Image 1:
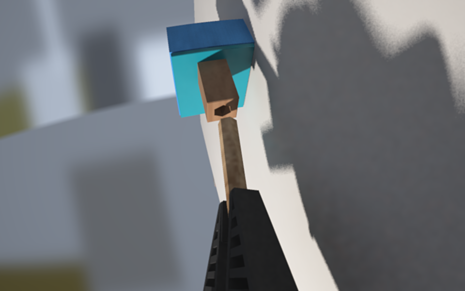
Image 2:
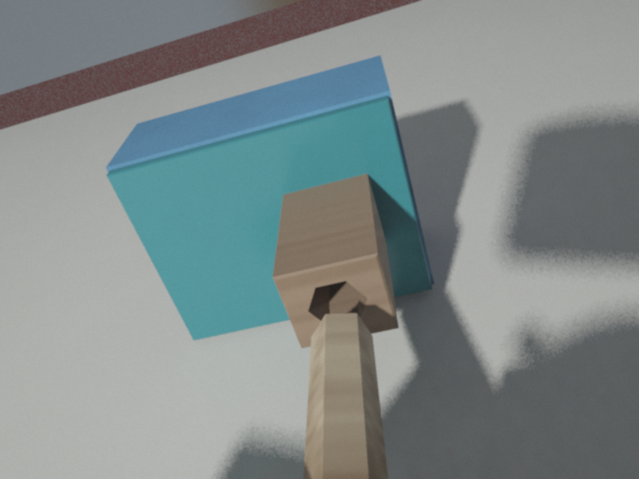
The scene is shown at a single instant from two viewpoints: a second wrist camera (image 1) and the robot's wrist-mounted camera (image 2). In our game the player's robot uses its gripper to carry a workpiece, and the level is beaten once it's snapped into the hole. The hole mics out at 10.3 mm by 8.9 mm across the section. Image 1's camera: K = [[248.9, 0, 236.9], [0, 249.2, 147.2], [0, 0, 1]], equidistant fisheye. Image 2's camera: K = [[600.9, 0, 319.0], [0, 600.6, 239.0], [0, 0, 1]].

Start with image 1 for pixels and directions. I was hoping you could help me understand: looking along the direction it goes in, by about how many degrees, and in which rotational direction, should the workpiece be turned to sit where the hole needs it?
13.6° counterclockwise

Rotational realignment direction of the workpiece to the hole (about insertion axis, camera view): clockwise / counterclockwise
counterclockwise

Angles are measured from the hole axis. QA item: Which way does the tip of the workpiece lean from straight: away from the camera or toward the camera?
The tip leans 3.2° away from the camera.

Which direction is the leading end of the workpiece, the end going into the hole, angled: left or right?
right

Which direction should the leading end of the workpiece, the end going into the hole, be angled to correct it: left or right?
left

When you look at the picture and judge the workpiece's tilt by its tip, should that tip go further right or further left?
The tip should go further left.

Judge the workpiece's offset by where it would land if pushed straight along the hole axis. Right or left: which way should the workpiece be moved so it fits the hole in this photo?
left

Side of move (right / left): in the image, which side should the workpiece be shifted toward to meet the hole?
Left

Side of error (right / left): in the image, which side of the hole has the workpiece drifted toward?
Right
